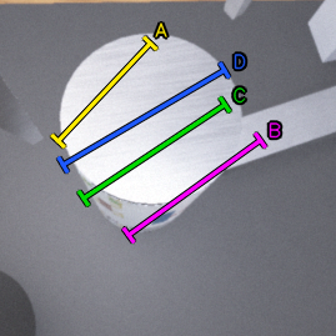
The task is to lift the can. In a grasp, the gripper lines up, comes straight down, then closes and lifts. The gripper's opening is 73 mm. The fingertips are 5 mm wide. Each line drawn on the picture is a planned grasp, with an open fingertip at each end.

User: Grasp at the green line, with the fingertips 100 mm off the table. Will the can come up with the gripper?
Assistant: Yes.
